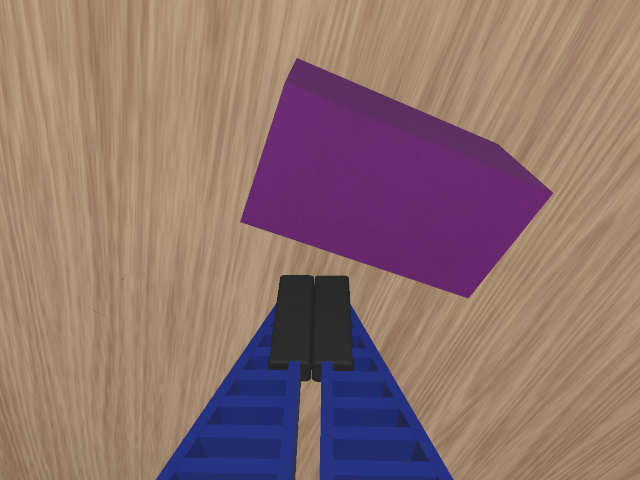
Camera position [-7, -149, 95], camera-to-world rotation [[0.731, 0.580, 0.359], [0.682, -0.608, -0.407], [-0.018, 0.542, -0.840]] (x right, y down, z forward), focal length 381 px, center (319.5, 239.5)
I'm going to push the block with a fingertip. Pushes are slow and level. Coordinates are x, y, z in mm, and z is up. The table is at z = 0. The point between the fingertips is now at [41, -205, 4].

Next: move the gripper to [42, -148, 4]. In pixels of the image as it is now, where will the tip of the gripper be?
[475, 153]

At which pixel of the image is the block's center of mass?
[383, 178]

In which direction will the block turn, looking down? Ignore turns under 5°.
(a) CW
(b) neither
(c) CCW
c

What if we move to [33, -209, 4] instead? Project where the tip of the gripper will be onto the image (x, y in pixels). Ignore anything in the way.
[284, 276]
